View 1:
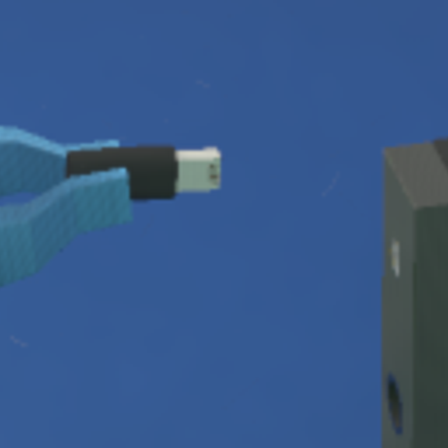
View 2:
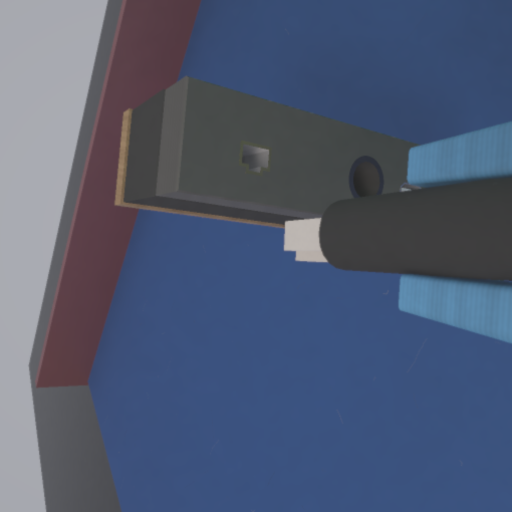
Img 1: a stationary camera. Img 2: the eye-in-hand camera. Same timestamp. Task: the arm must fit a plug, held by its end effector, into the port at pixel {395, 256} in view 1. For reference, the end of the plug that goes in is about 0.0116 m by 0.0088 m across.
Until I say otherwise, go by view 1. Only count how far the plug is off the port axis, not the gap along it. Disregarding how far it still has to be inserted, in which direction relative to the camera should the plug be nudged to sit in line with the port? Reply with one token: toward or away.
toward
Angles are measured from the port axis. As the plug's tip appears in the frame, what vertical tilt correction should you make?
Tip tilted up
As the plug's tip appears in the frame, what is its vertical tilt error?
Tip tilted down
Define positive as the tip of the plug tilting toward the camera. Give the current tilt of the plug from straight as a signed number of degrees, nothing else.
-4
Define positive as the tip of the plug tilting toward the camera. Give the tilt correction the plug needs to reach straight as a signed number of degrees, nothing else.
4
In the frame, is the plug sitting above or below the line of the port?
Above
